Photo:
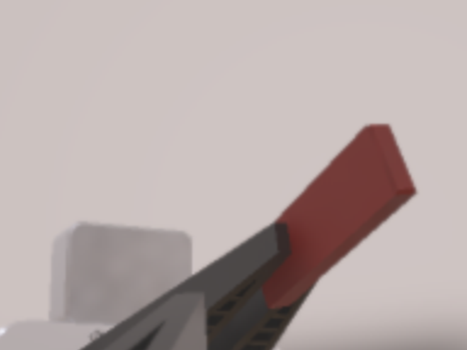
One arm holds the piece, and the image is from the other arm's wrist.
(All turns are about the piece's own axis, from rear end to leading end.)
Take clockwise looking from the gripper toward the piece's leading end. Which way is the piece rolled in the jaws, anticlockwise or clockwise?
Clockwise

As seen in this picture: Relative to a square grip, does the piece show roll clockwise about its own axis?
No

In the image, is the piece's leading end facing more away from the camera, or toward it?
Toward

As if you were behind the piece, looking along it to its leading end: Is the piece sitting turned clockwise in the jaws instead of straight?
Yes

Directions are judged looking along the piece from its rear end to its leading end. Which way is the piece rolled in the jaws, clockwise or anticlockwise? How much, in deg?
Clockwise, 12.9°
